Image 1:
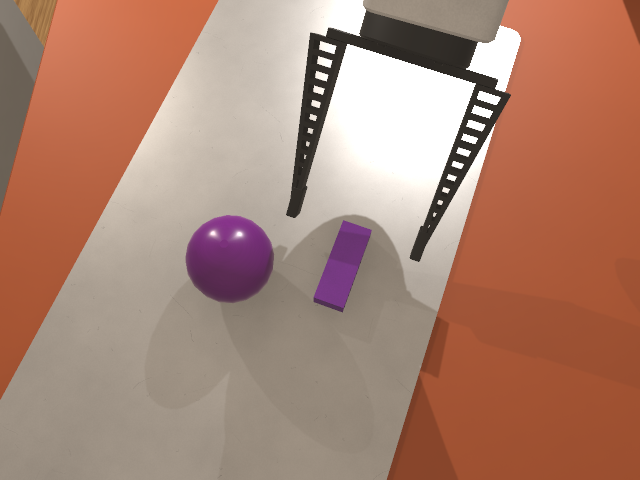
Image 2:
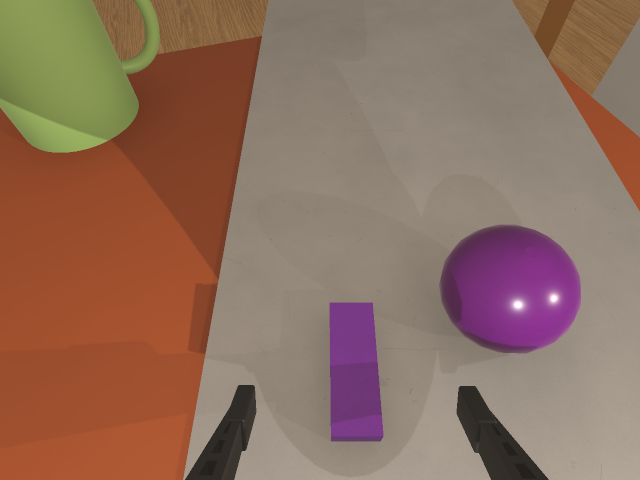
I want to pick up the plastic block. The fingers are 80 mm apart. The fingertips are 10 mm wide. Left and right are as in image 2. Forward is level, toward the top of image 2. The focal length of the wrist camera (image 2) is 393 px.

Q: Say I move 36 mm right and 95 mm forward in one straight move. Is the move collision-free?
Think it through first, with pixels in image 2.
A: Path of the gripper's tip: (355, 399) to (414, 213)
Height above the table: 21 mm to 21 mm
After 21 mm, a finger hits the ball at (482, 339).
Answer: No
